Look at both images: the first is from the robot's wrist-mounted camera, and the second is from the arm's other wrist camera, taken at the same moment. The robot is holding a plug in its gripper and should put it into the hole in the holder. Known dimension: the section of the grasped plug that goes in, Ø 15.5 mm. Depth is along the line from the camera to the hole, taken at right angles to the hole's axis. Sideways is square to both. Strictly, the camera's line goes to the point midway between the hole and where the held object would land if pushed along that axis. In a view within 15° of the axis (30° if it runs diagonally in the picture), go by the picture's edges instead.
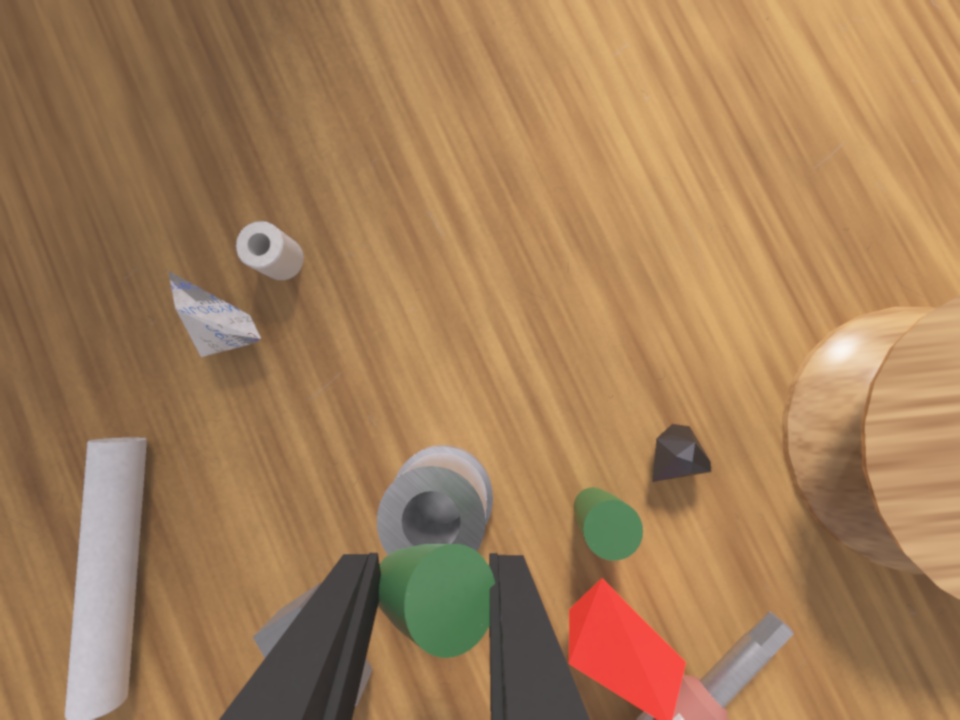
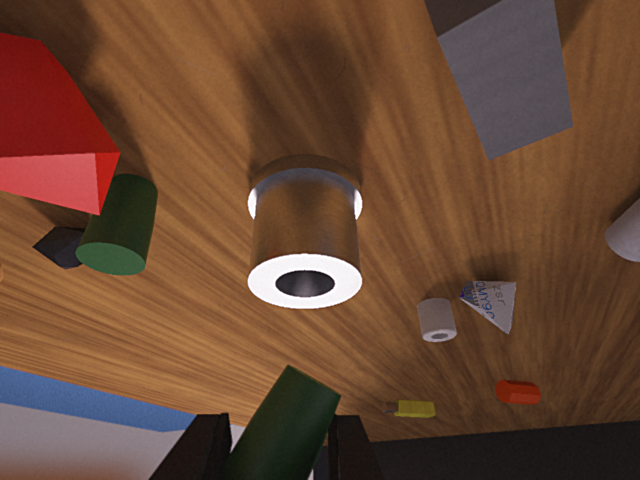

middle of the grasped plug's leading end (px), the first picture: [403, 582]
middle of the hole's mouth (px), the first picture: [430, 521]
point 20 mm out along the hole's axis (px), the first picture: [418, 547]
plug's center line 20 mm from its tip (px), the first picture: [441, 594]
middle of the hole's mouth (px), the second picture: [305, 284]
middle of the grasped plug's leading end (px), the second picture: [314, 379]
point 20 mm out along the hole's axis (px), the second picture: [305, 361]
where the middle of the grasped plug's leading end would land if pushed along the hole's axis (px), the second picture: [313, 274]
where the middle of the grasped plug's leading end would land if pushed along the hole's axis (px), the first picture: [422, 540]
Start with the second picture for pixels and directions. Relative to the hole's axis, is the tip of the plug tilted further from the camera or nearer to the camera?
nearer
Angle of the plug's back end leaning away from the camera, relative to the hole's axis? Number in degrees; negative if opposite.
18
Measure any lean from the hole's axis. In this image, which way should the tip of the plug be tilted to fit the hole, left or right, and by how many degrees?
Left, 29 degrees
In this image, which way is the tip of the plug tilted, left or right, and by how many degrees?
Right, 29 degrees
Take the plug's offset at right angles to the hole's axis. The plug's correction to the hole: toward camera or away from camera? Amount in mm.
Away from camera, 5.2 mm.
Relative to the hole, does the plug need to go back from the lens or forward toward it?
Back from the lens, 5.2 mm.
